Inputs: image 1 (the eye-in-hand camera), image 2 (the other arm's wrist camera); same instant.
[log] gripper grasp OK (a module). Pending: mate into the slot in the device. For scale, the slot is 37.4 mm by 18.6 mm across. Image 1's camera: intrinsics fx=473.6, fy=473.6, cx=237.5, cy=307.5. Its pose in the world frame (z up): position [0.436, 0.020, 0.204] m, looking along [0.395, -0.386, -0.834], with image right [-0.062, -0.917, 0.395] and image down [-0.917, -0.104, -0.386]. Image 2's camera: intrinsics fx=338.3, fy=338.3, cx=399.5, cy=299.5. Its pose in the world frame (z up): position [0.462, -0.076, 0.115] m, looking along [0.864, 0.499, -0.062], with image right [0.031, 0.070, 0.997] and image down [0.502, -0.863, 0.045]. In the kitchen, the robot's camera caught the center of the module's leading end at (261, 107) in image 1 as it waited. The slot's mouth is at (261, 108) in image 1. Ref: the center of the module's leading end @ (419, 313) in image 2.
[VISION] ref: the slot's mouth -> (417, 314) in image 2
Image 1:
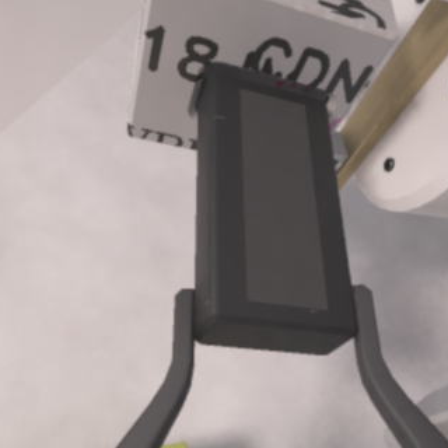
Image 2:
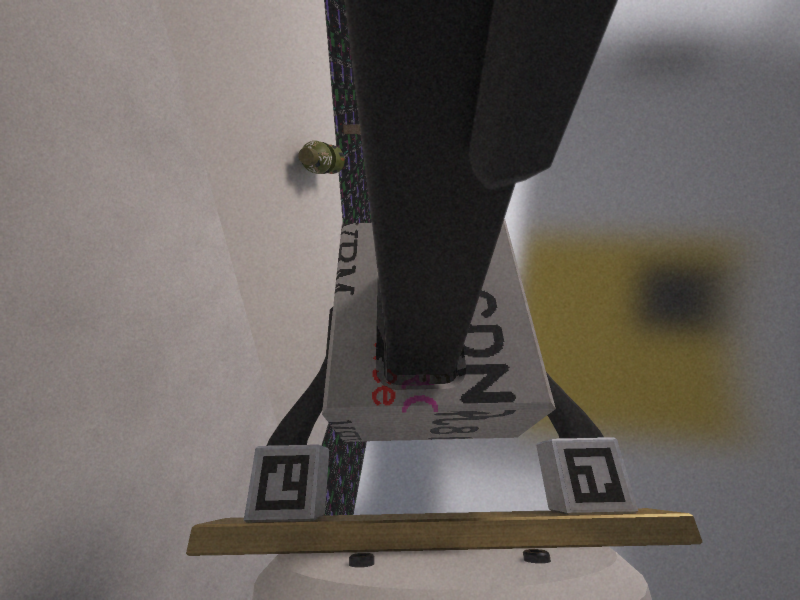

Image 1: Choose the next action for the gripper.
It's lined up and straight, so push it straight in.

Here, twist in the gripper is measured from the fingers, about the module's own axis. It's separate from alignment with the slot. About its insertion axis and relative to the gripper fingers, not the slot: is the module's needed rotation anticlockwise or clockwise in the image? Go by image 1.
anticlockwise

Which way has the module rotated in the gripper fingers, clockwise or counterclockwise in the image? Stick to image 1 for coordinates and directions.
Clockwise

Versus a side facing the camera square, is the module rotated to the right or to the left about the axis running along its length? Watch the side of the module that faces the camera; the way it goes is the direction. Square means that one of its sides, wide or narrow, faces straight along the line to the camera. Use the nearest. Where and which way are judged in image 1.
right
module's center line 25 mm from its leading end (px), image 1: (265, 175)
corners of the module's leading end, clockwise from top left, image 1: (213, 72), (323, 101), (303, 136), (200, 112)
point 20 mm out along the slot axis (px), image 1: (264, 161)
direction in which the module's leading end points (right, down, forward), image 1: [-0.02, -0.91, 0.42]
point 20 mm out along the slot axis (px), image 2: (420, 268)
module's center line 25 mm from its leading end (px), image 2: (423, 252)
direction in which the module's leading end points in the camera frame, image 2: [0.02, 0.54, 0.84]
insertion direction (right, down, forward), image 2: [0.02, 0.54, 0.84]
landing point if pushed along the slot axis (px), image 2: (419, 313)
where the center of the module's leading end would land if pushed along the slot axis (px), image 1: (261, 106)

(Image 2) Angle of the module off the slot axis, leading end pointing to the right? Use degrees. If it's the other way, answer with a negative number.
0
